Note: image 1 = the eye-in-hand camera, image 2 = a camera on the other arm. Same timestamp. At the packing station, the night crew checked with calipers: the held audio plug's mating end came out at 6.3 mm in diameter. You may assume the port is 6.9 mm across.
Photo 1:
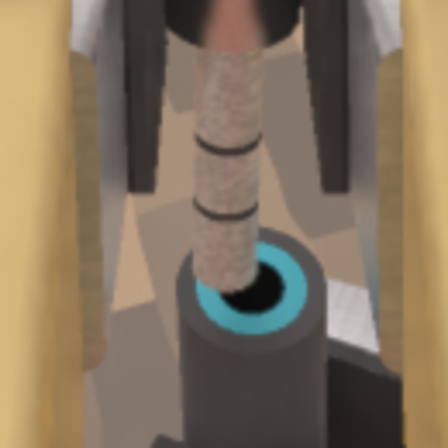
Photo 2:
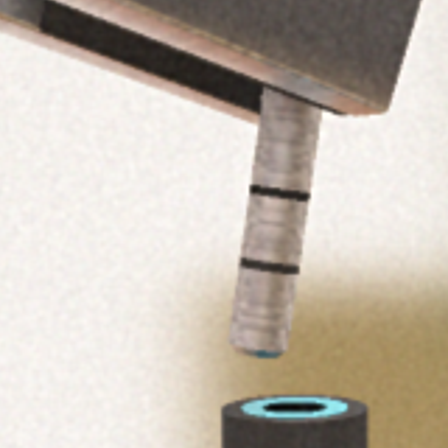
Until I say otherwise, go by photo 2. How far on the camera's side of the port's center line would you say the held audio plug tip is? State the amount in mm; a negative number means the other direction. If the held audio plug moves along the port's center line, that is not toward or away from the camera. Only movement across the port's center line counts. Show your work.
Photo 2: tip at (256, 354), port at (294, 407)
Photo 1: tip at (224, 275), port at (251, 286)
Let g be the gap along the axis, d the offset away from photo 2's camera, and s the offset to the right in photo 2
s ≈ -3.9 mm
In photo 2 it looks 5.6 mm out along the axis: 0.98 g + 0.19 d = 5.6
In photo 1 it looks -2.7 mm across the axis (right is positive): -0.93 d + 0.37 s = -2.7
Solving: g = 5.5 mm, d = 1.4 mm
Answer: -1.4

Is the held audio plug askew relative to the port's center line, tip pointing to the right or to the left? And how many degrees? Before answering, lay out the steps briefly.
Tip at (256, 354)
20 mm back along its center line: (283, 164)
If it were straight, that would be at (252, 162)
The difference has a component of 31.2 px to the right
At about 9.72 px/mm, that's 31.2 / 9.72 = 3.2 mm
Its rear end leans asin(3.2 / 20) = 9° that way, so its tip points to the left
Answer: left, 9°

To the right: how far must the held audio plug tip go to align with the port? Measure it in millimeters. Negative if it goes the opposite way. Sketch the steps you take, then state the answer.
Tip at (256, 354), port at (294, 407)
Gap along the axis ≈ 5.5 mm
Pushed straight in, it lands at (257, 405)
Its miss has a component of 36.9 px to the left
Scale that way ≈ 9.45 px/mm
Offset = 36.9 / 9.45 = 3.9 mm
Answer: 3.9
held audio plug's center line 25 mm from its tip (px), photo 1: (229, 58)
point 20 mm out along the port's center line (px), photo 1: (249, 144)
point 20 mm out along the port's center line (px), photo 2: (291, 215)
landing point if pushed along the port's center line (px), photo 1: (225, 313)
